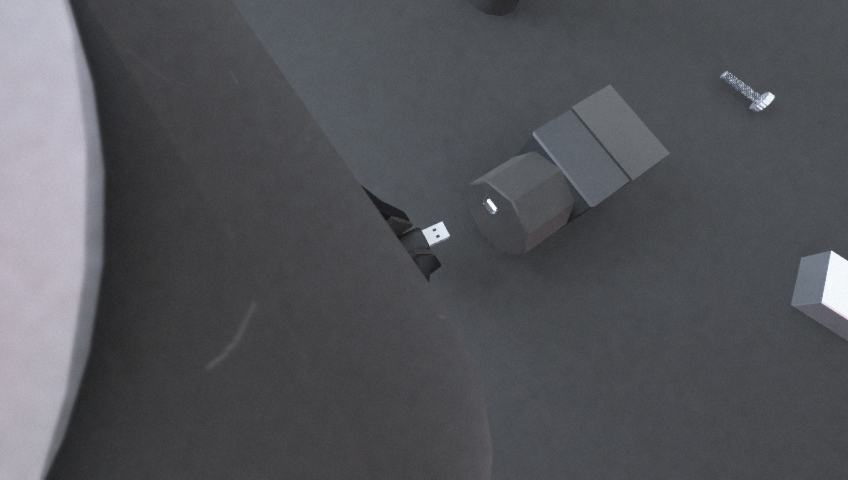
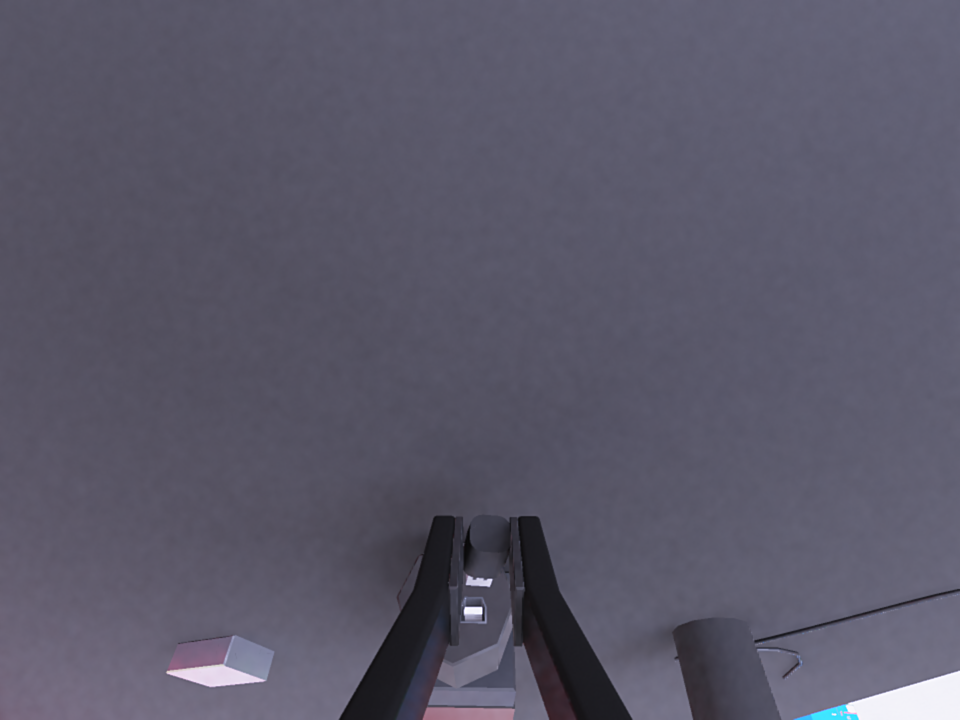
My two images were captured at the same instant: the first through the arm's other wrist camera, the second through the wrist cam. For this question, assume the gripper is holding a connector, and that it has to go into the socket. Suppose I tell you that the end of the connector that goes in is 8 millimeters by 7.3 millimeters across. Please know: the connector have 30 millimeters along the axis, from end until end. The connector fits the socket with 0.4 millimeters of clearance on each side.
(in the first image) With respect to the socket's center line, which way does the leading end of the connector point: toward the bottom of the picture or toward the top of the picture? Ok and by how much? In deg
8 degrees down
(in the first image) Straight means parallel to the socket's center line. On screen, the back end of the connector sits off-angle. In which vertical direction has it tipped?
Up
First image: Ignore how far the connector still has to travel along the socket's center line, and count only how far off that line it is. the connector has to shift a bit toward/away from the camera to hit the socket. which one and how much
toward, 2.5 mm
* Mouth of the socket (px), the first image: (489, 205)
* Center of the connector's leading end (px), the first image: (444, 230)
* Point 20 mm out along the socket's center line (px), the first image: (459, 225)
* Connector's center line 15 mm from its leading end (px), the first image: (417, 243)
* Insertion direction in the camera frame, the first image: [0.80, -0.51, 0.31]
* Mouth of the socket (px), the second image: (473, 609)
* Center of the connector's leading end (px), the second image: (477, 574)
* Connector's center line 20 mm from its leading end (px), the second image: (485, 548)
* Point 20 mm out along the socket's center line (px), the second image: (472, 589)
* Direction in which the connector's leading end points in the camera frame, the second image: [-0.13, 0.71, 0.69]
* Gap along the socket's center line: 26.7 mm
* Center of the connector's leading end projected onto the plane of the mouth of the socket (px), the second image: (478, 603)
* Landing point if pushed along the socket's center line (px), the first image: (486, 204)
